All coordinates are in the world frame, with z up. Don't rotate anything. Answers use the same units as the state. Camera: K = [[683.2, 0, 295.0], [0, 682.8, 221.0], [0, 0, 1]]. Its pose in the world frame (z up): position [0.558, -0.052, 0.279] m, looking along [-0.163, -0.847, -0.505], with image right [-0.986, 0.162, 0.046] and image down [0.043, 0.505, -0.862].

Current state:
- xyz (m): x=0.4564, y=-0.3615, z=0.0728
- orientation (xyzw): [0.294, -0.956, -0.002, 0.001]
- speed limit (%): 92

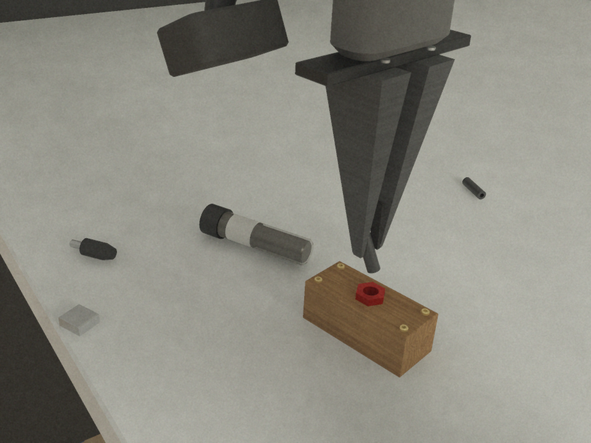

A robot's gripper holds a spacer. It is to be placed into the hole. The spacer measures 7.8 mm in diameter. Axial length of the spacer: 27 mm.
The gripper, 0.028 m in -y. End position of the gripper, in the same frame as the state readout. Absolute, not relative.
x=0.4564, y=-0.3895, z=0.0728
